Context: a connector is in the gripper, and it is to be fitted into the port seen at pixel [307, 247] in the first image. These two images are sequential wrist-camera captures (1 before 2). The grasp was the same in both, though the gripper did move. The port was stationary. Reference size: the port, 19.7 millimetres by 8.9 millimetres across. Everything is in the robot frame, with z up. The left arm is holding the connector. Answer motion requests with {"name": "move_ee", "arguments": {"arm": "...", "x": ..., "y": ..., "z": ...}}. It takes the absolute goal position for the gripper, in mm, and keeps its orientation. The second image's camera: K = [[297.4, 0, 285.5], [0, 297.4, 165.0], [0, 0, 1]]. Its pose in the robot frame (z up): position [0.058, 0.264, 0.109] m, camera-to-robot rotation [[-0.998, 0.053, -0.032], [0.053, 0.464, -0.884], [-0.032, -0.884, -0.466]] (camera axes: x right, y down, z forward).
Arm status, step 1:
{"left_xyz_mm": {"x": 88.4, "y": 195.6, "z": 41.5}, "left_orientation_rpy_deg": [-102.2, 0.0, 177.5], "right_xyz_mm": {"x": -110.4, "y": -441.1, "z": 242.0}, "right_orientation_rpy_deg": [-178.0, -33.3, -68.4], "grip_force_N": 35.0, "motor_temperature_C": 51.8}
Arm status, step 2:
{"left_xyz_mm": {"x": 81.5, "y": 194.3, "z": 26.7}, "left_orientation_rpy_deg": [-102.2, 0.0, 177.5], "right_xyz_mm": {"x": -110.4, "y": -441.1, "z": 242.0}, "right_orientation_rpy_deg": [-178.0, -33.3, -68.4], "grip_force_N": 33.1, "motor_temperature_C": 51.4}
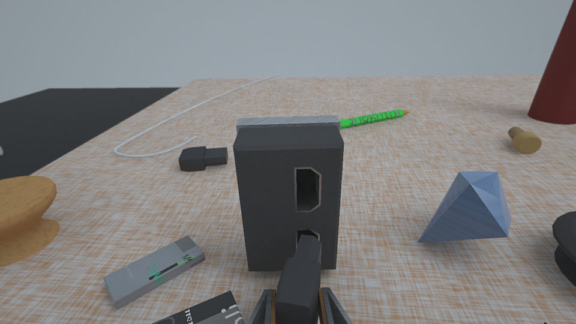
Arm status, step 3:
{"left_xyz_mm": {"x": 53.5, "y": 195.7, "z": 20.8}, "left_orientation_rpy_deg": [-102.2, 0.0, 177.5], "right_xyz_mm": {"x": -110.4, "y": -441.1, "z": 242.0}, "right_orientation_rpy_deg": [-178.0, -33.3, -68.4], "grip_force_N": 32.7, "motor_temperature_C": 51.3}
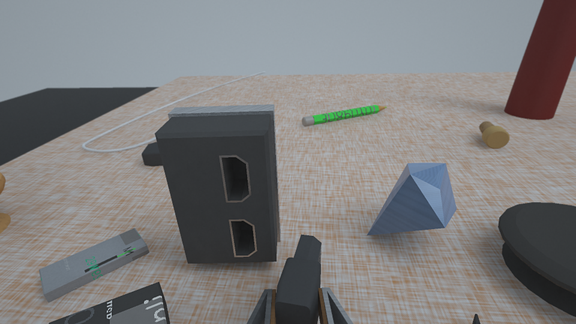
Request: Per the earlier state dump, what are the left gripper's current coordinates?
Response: {"x": 53.5, "y": 195.7, "z": 20.8}
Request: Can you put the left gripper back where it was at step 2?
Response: {"name": "move_ee", "arguments": {"arm": "left", "x": 81.5, "y": 194.3, "z": 26.7}}
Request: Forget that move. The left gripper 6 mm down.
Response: {"name": "move_ee", "arguments": {"arm": "left", "x": 53.5, "y": 195.7, "z": 14.8}}
